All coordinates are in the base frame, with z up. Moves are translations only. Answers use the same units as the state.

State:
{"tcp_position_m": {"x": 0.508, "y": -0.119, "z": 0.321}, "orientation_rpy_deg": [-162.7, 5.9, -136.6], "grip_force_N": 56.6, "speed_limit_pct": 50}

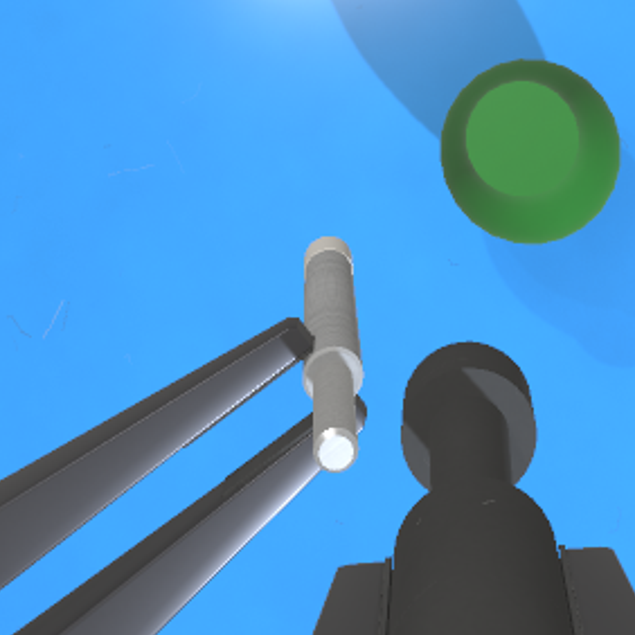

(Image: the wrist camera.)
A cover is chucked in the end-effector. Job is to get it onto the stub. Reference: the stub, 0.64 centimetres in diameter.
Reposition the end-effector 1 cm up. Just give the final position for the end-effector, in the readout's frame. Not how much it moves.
{"x": 0.508, "y": -0.119, "z": 0.331}
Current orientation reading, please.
[-162.7, 5.9, -136.6]
